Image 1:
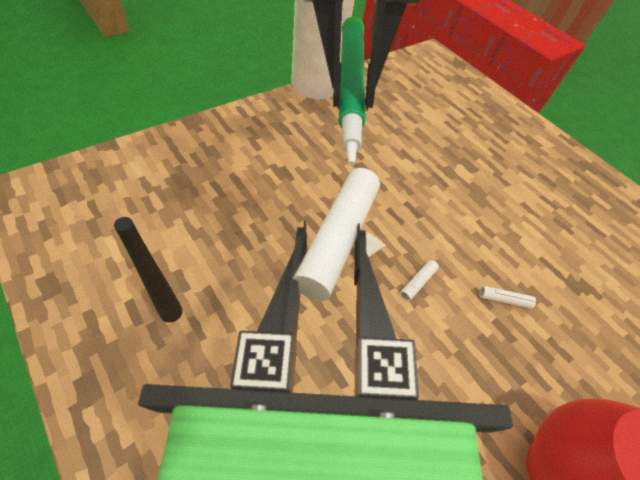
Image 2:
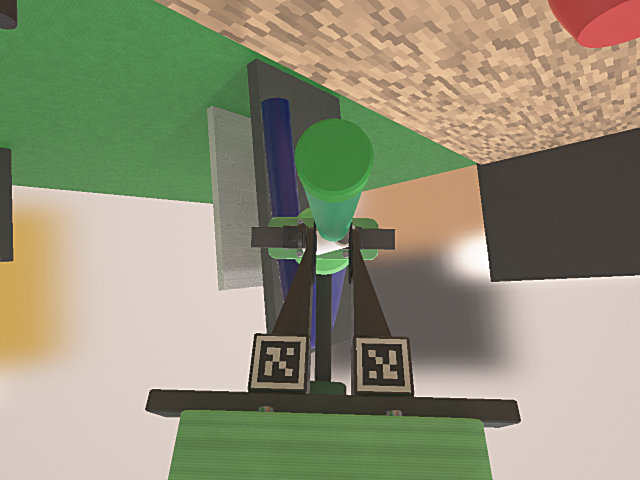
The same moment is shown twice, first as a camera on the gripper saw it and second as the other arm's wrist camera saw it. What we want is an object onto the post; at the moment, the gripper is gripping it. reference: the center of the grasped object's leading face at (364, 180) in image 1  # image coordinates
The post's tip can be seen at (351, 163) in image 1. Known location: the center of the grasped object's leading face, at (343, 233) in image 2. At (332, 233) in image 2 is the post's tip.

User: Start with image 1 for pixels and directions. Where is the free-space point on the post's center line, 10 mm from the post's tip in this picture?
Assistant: (351, 180)
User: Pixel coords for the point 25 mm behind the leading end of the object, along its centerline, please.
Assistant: (343, 223)
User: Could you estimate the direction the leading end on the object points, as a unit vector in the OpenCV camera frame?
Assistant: [0.38, -0.73, 0.56]
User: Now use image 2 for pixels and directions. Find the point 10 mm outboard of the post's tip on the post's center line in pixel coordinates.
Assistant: (332, 235)
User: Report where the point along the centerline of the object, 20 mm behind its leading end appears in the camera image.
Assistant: (330, 238)
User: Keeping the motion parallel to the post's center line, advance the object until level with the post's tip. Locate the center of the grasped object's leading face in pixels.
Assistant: (344, 231)
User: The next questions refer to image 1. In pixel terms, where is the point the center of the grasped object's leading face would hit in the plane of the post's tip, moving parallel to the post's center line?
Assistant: (363, 165)
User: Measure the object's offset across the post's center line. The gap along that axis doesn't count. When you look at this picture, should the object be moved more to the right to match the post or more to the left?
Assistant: left
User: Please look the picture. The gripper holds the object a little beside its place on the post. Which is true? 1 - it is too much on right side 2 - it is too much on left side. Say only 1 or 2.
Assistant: 1
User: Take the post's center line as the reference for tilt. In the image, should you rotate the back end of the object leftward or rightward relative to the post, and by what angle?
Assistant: Rightward, 19°
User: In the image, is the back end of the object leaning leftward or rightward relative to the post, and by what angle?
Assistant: Leftward, 19°
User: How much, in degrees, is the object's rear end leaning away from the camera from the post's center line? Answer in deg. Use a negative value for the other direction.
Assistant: -4
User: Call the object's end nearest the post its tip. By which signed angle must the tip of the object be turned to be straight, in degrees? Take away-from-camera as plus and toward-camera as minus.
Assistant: -4°
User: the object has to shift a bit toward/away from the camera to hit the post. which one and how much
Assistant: toward, 1.5 mm
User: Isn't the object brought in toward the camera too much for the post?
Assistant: No
